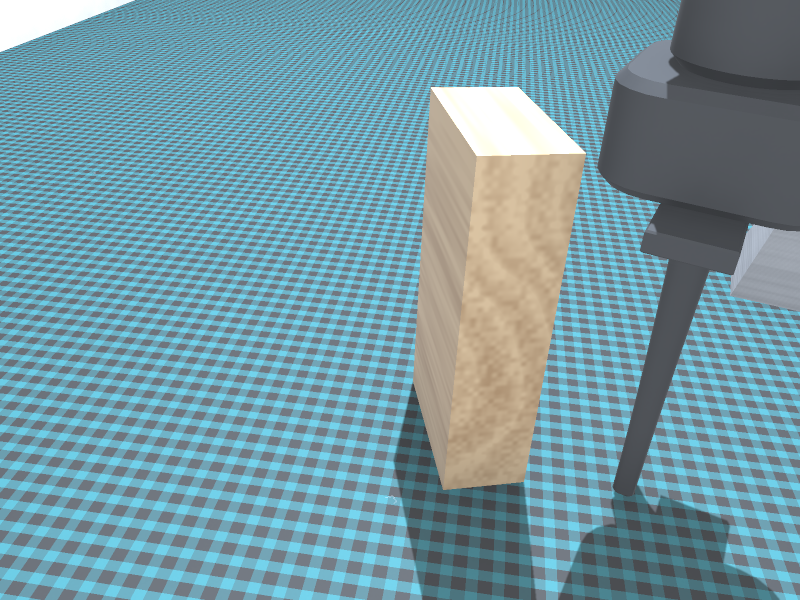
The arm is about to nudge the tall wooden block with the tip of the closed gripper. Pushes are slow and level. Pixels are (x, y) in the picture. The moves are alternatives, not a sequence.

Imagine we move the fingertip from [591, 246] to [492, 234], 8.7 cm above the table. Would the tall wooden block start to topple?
Yes

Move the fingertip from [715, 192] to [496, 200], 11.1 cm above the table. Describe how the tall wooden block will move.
It starts to tip over.
